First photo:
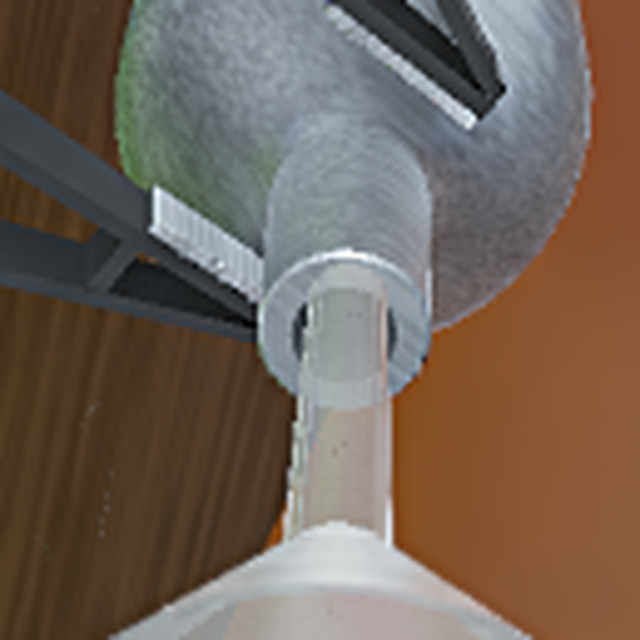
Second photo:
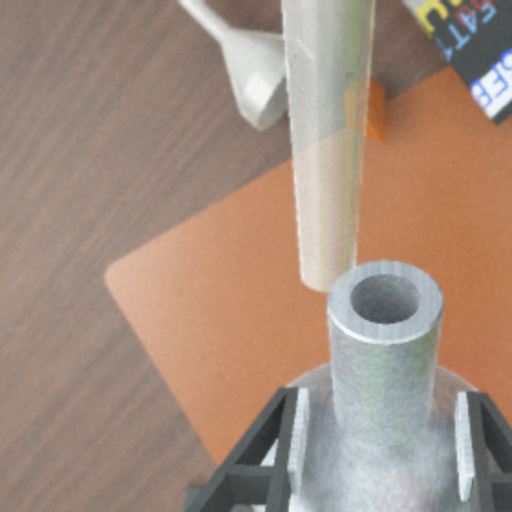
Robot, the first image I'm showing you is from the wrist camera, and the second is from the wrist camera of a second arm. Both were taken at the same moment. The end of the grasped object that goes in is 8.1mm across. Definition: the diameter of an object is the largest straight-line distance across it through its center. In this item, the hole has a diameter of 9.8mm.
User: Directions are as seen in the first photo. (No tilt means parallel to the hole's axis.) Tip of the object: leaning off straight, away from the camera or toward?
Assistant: Toward
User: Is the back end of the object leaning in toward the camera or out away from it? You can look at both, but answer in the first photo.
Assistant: away
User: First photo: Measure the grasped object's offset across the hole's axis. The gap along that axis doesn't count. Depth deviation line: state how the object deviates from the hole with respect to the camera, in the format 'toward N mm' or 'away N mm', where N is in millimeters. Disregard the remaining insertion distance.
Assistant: toward 9 mm
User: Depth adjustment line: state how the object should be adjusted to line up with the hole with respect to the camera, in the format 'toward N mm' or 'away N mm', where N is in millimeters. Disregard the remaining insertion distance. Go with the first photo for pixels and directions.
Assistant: away 9 mm
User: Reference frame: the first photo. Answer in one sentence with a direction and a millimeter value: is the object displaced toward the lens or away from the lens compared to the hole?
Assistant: It is displaced 9 mm toward the lens.
